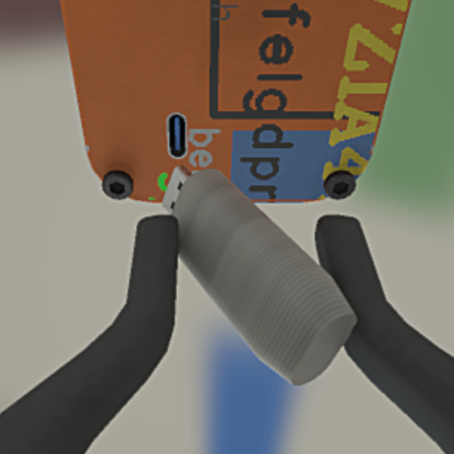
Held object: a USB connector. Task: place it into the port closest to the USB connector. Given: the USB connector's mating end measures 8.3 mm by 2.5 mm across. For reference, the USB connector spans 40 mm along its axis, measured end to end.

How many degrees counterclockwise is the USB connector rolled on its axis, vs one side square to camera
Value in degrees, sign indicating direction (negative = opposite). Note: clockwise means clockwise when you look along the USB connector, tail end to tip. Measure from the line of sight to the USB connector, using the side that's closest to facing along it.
+34.8

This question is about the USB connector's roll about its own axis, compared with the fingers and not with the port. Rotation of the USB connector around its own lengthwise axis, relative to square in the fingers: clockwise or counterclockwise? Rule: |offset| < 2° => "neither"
Clockwise

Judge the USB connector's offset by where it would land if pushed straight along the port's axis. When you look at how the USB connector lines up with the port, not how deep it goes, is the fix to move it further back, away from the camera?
No

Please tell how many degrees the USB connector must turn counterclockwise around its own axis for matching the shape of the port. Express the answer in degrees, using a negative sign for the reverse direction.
+23.3

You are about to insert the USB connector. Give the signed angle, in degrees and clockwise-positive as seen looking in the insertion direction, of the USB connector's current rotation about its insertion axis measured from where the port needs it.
+23.3°

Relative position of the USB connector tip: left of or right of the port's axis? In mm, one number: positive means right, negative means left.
0

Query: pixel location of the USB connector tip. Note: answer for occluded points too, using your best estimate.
(173, 186)

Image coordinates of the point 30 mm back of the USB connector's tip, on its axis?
(277, 300)

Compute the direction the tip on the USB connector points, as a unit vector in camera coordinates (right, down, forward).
[-0.50, -0.61, 0.61]

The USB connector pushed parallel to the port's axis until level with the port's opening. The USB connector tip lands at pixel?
(176, 144)
